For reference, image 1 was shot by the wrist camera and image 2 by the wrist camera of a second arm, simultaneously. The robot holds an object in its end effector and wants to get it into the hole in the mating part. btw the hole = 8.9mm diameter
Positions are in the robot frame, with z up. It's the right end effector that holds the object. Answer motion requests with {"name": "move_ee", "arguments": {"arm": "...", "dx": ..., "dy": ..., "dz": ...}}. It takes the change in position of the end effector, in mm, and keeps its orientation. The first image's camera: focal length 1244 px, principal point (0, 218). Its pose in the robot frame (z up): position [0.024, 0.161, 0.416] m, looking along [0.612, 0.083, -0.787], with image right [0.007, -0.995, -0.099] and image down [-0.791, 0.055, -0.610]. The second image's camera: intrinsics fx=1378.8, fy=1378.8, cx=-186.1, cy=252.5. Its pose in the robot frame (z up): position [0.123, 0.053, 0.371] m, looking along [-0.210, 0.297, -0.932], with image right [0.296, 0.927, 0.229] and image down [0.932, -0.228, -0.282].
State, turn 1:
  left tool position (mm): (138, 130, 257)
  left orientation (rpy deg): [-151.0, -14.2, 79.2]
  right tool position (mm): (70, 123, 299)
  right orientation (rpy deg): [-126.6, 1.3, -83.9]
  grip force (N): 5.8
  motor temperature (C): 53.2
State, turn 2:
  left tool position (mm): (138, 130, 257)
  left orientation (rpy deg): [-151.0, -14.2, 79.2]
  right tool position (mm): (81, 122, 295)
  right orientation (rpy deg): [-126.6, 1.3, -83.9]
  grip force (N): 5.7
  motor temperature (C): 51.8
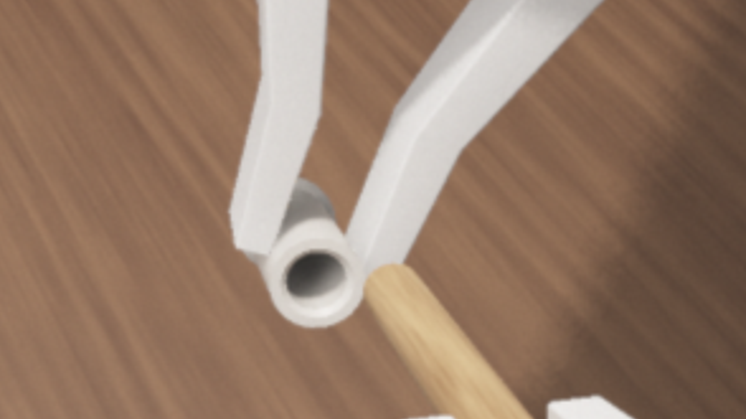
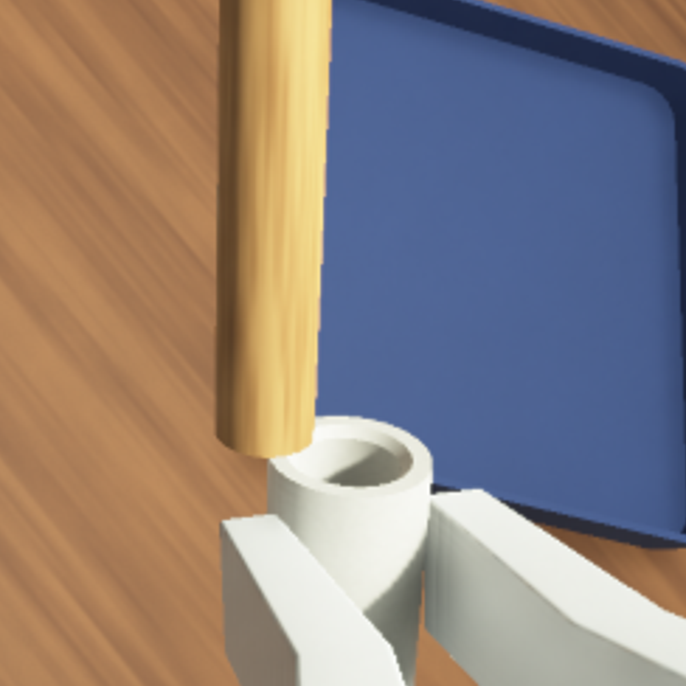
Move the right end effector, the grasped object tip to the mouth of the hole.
{"name": "move_ee", "arguments": {"arm": "right", "dx": 4, "dy": 9, "dz": -3}}

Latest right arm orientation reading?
[-126.6, 1.3, -83.9]
